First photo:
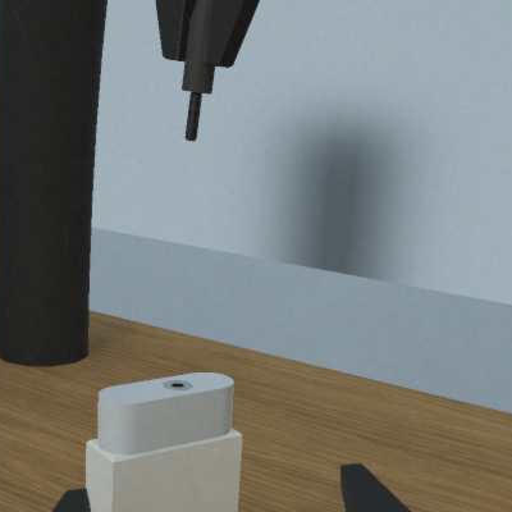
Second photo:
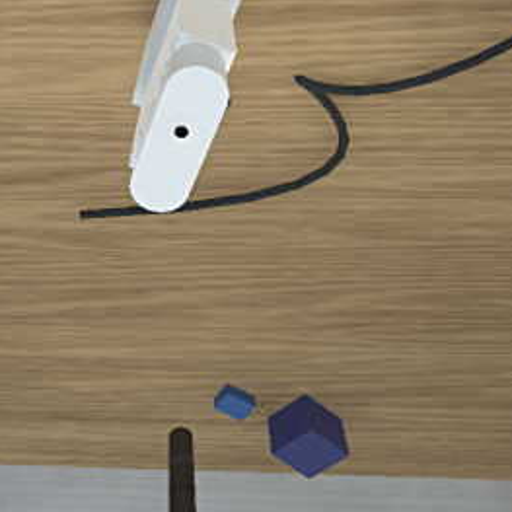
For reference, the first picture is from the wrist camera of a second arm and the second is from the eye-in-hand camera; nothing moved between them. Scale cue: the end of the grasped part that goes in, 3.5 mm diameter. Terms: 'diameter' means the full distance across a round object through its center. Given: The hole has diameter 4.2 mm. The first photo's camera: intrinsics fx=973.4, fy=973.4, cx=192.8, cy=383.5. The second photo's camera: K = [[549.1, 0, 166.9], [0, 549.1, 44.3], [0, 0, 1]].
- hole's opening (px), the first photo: (177, 385)
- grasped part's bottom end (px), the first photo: (190, 140)
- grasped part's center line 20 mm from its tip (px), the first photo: (199, 70)
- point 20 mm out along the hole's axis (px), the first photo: (180, 326)
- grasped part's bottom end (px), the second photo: (180, 432)
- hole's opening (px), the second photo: (181, 131)
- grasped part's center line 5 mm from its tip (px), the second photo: (181, 469)
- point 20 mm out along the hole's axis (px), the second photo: (178, 175)
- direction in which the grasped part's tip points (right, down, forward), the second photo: [0.00, -0.32, 0.95]
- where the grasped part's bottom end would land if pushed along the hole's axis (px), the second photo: (190, 138)
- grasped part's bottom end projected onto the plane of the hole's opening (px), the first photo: (179, 388)

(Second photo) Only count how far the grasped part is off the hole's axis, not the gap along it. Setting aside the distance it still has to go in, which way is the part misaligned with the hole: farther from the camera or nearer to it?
Farther

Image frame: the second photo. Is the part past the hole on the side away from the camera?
Yes
